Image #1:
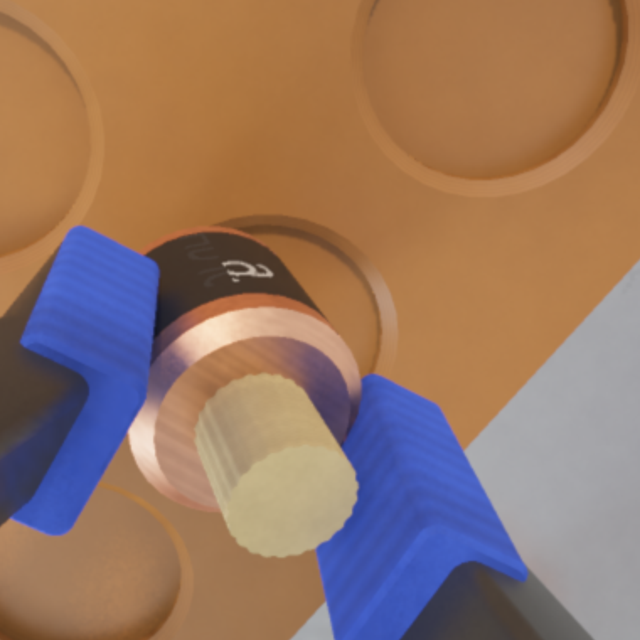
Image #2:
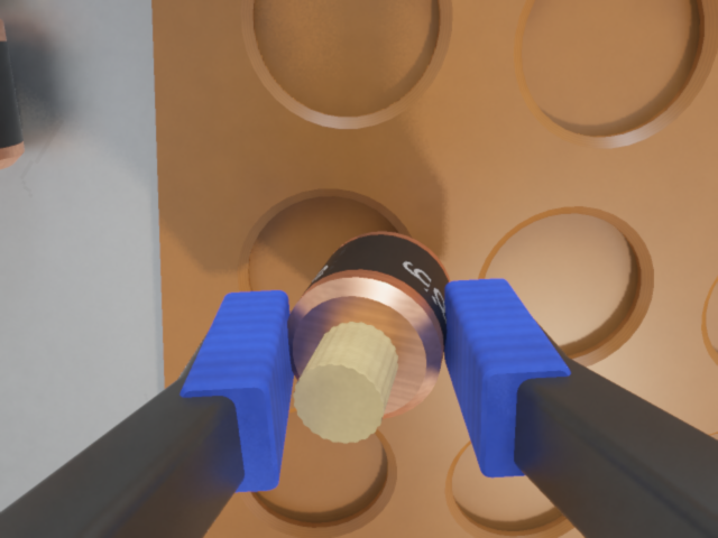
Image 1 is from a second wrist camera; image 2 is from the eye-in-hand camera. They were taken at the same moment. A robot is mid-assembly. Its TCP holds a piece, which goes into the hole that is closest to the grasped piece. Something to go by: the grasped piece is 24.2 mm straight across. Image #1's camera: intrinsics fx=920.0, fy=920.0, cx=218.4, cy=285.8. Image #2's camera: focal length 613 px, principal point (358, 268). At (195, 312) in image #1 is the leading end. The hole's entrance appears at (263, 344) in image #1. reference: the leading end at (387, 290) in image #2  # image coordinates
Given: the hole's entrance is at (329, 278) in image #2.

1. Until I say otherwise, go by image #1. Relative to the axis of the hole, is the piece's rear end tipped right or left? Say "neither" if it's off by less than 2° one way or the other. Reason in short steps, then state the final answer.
Leading end at (195, 312)
30 mm back along its center line: (269, 455)
If it were straight, that would be at (197, 433)
The difference has a component of 69.2 px right
At about 10.78 px/mm, that's 69.2 / 10.78 = 6.4 mm
Its rear end leans asin(6.4 / 30) = 12° that way, so its leading end points left
Final answer: Right
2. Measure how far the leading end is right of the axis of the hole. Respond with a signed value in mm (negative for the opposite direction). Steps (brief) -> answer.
Leading end at (195, 312), hole at (263, 344)
Gap along the axis ≈ 4.3 mm
Pushed straight in, it lands at (195, 299)
Its miss has a component of 63.0 px left
Scale that way ≈ 7.82 px/mm
Offset = 63.0 / 7.82 = 8.1 mm
Final answer: -8.1
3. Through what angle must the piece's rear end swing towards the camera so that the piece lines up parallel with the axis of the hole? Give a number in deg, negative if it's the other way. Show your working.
If it were straight, the piece would be seen about 22° from end-on
It's seen about 30° from end-on
Its rear end leans 30 - 22 = 8° farther from the camera, so its leading end points closer to the camera
Final answer: 8
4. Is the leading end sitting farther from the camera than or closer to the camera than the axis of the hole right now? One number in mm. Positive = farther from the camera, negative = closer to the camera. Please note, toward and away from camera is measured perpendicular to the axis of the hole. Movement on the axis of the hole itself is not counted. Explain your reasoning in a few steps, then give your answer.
Image #1: leading end at (195, 312), hole at (263, 344)
Image #2: leading end at (387, 290), hole at (329, 278)
Let g be the gap along the axis, d the offset away from image #1's camera, and s the offset to the right in image #1
s ≈ -8.1 mm
In image #1 it looks -5.3 mm out along the axis: 0.41 g + 0.91 d + 0.08 s = -5.3
In image #2 it looks 1.6 mm out along the axis: 0.36 g - 0.71 d + 0.61 s = 1.6
Solving: g = 4.3 mm, d = -7.0 mm
Final answer: -7.0
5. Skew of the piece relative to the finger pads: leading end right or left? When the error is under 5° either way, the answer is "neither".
Left
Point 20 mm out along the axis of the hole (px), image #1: (277, 418)
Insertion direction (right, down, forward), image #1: [-0.03, -0.34, 0.94]
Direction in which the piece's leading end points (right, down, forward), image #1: [-0.25, -0.42, 0.87]
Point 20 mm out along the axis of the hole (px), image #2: (327, 323)
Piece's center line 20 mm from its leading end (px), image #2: (365, 342)
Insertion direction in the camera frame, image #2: [-0.03, -0.34, 0.94]
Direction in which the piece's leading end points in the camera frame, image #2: [0.22, -0.37, 0.90]
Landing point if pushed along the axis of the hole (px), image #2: (385, 282)
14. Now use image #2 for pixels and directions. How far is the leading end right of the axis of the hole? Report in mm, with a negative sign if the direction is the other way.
10.6
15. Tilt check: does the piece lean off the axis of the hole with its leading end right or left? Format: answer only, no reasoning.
Right
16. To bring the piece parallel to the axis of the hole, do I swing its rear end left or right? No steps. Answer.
Right
